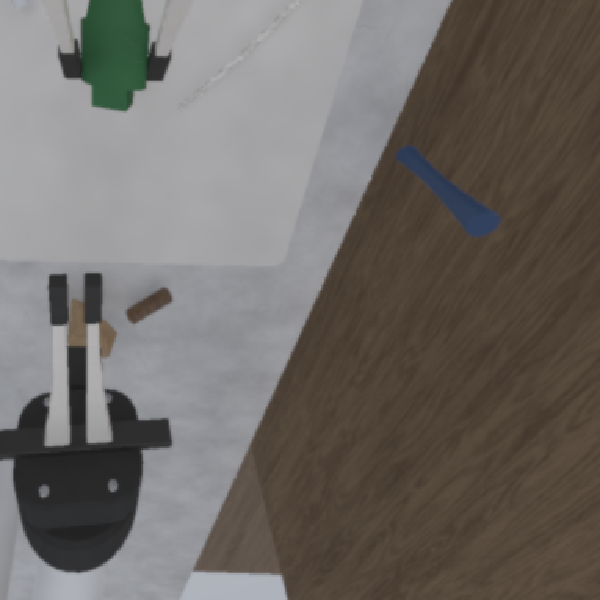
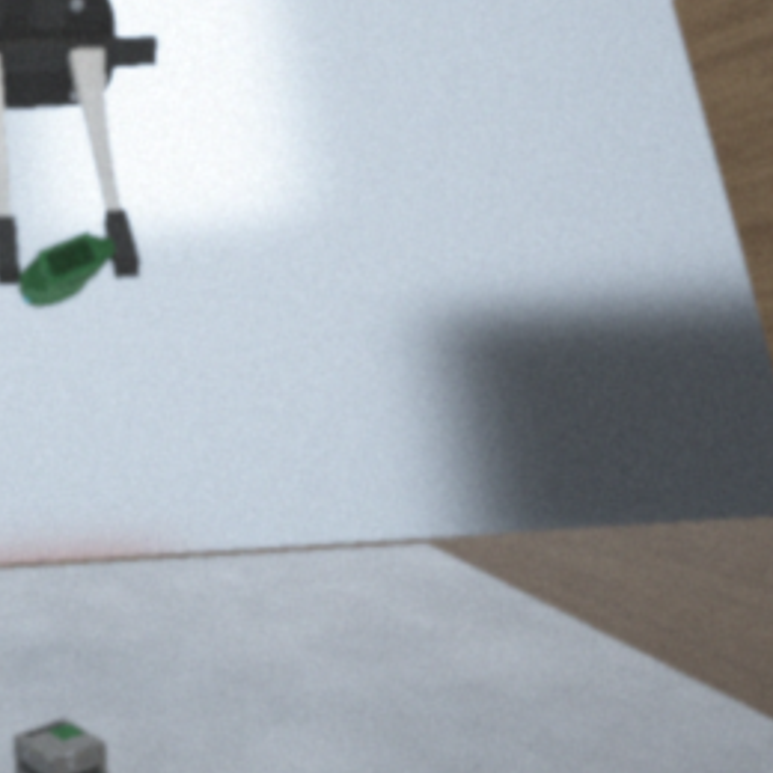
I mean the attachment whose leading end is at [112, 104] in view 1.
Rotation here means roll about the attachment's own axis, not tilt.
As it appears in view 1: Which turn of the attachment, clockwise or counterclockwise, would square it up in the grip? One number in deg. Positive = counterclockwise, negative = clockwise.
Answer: 19
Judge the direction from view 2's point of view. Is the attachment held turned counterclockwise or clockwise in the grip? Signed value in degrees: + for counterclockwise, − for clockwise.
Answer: 19
